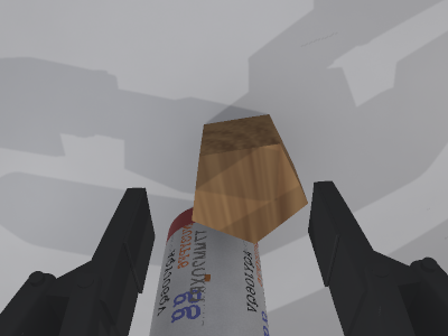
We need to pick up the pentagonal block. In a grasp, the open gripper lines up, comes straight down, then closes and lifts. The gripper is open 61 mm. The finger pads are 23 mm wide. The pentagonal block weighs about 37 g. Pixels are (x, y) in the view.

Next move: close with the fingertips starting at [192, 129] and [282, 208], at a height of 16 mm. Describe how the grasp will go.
It's held firmly, and lifts cleanly.
